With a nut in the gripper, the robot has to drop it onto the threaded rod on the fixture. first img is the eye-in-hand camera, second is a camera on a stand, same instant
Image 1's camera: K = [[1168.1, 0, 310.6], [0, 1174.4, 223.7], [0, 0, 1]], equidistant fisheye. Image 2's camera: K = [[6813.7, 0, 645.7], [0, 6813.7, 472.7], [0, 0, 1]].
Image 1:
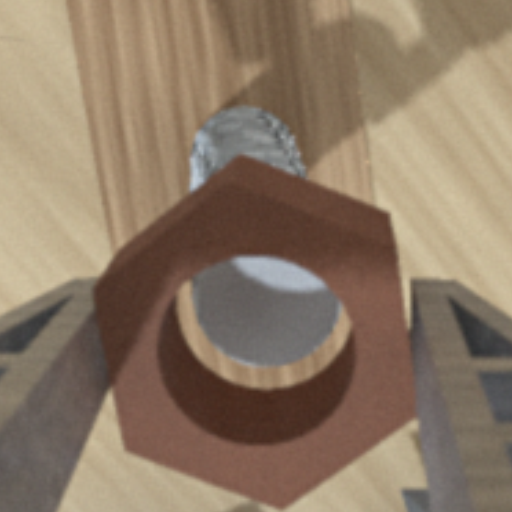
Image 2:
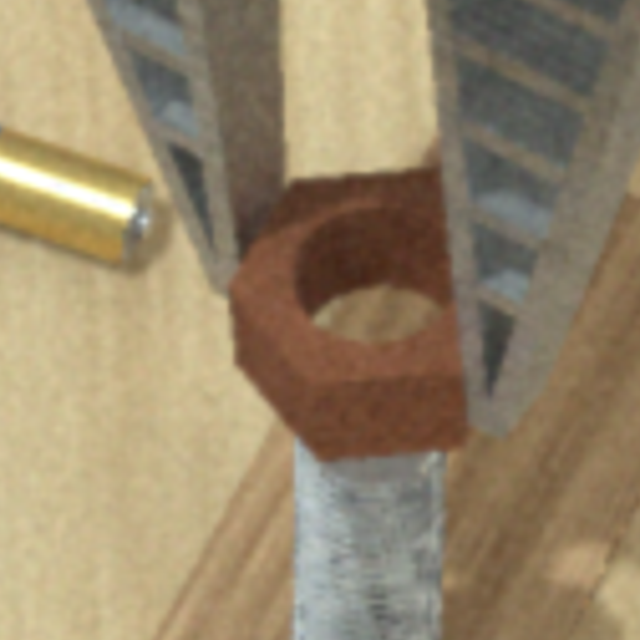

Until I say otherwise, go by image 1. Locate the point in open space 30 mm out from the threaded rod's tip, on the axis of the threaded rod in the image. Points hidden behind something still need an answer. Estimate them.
[295, 443]

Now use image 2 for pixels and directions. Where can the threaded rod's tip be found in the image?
[371, 421]

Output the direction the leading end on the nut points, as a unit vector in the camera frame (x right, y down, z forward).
[0.01, 0.57, 0.82]

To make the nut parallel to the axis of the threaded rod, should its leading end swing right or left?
left

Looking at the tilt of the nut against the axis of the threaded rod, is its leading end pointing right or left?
right

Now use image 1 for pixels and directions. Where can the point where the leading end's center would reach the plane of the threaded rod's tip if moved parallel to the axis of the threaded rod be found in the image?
[259, 273]

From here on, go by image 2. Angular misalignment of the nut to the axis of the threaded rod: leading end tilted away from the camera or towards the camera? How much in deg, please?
8.0° towards

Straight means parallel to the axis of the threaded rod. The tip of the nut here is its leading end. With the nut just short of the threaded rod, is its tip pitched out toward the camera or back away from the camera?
Out toward the camera

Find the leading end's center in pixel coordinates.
[381, 354]

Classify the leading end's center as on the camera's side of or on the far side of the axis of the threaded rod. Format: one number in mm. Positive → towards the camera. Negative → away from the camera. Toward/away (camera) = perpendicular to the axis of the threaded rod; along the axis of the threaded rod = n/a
-3.1

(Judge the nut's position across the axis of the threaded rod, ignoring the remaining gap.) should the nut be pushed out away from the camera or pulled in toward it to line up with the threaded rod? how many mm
pulled in toward the camera, 3.1 mm

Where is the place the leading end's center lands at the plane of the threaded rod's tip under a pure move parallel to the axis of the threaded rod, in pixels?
[380, 394]

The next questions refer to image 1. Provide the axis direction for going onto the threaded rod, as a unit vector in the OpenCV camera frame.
[-0.10, -0.31, 0.94]

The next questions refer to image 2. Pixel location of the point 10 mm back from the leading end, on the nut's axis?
[377, 295]

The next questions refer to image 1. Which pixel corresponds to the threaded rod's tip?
[269, 301]

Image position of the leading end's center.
[265, 305]

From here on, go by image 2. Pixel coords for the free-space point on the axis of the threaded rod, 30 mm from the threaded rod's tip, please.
[374, 280]

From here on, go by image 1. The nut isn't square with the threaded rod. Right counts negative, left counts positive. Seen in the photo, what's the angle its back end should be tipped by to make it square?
-6.0°

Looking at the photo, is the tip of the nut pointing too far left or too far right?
It's pointing too far right.
